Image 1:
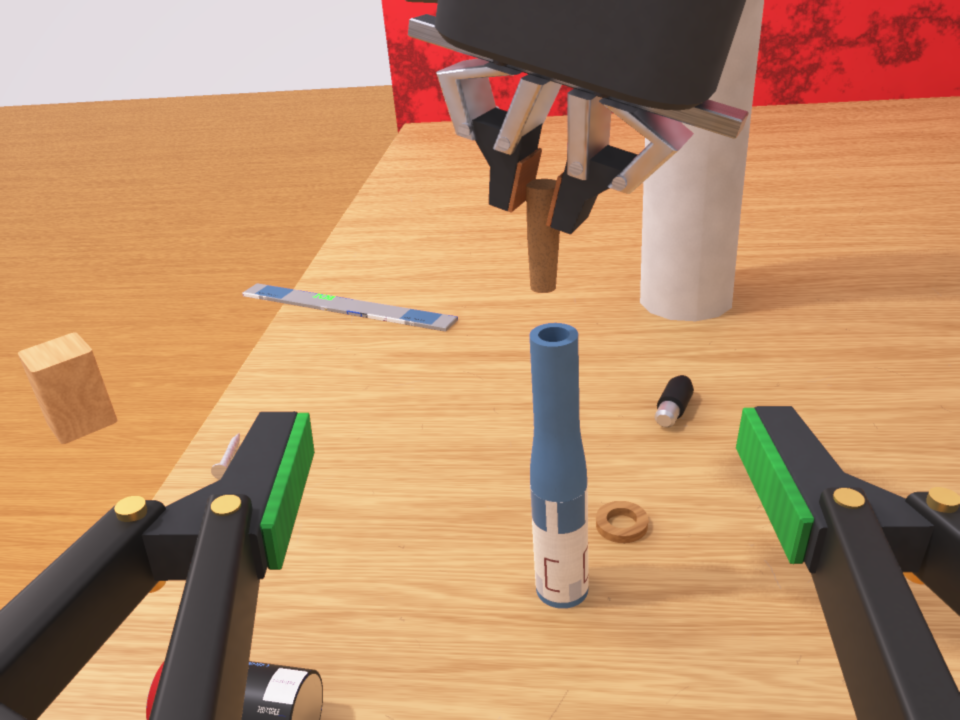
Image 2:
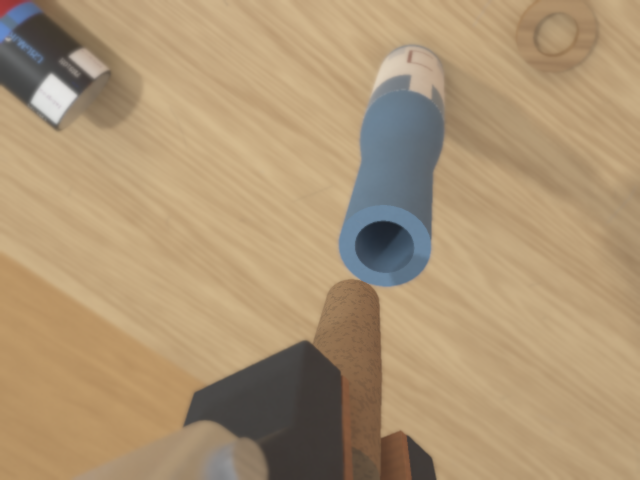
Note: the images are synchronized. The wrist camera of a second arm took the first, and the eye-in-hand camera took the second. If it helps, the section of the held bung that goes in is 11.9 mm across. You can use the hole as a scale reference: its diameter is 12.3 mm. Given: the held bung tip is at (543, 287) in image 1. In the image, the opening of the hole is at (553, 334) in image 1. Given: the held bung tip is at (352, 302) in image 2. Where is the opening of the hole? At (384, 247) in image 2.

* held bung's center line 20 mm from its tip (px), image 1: (543, 237)
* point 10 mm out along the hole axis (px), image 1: (553, 311)
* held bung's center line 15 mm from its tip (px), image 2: (346, 353)
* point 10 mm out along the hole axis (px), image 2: (380, 271)
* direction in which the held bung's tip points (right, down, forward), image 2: [0.11, -0.48, 0.87]
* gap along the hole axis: 21.5 mm
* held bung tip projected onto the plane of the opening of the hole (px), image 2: (364, 245)
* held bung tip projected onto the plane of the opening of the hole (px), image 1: (545, 337)
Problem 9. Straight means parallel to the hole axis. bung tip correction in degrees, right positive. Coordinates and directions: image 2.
3
